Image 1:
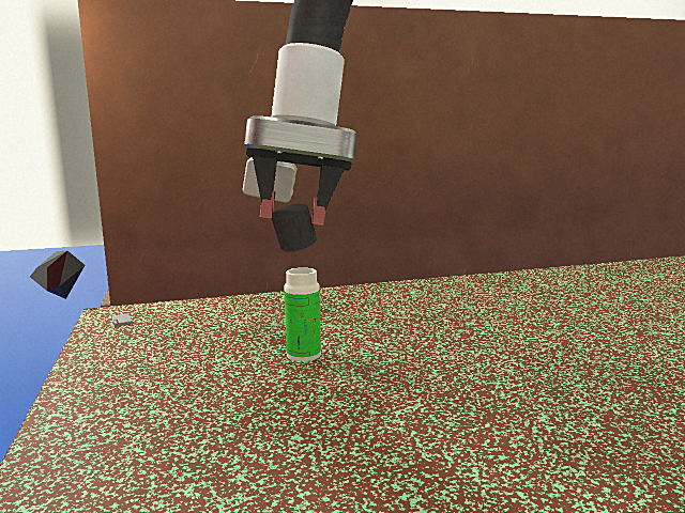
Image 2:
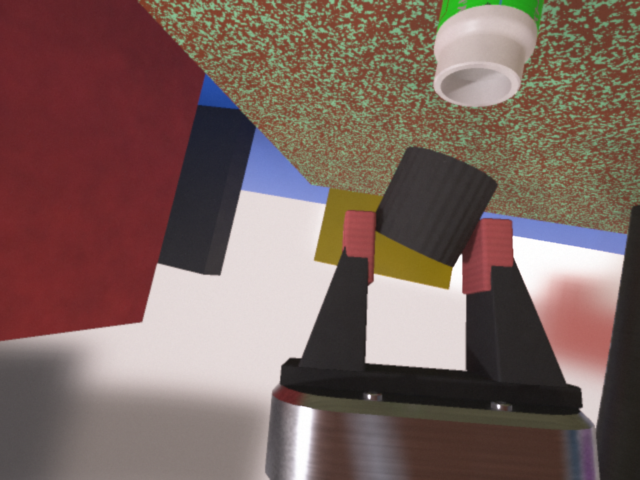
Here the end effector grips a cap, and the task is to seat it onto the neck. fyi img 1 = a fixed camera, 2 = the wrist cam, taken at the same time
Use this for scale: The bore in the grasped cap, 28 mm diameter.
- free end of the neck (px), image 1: [301, 271]
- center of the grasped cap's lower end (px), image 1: [298, 243]
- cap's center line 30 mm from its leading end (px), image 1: [289, 211]
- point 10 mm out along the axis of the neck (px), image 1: [300, 260]
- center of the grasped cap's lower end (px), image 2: [450, 167]
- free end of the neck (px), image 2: [474, 87]
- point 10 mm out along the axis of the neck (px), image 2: [469, 116]
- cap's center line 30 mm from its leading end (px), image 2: [410, 245]
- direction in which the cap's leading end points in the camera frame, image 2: [0.42, -0.90, -0.14]
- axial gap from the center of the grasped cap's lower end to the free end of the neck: 26.4 mm
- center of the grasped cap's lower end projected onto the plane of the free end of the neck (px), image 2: [464, 94]
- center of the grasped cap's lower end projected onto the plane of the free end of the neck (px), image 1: [299, 272]
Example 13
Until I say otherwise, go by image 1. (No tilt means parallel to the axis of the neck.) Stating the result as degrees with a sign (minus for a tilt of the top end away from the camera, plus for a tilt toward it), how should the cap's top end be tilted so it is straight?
-12°
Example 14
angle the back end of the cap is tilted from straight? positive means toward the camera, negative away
+12°
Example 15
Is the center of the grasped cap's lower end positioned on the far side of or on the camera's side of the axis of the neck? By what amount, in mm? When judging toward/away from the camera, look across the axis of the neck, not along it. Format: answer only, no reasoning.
camera's side, 5.1 mm
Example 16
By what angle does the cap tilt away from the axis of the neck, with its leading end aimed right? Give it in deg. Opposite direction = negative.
13
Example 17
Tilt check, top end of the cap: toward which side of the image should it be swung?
Right
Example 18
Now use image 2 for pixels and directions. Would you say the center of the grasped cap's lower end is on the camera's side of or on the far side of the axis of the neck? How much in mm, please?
far side, 4.5 mm
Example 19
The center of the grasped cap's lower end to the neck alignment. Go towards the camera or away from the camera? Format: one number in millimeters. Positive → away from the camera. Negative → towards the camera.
-4.5
